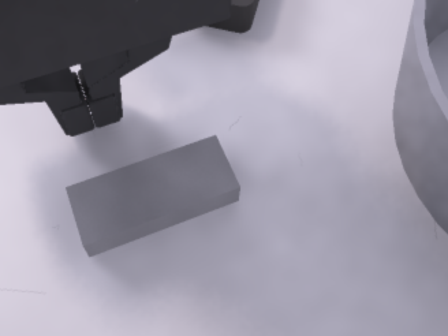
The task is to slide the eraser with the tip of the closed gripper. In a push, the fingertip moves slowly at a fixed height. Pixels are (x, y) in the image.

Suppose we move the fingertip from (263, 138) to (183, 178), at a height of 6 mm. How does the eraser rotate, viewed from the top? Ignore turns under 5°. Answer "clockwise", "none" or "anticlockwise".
none
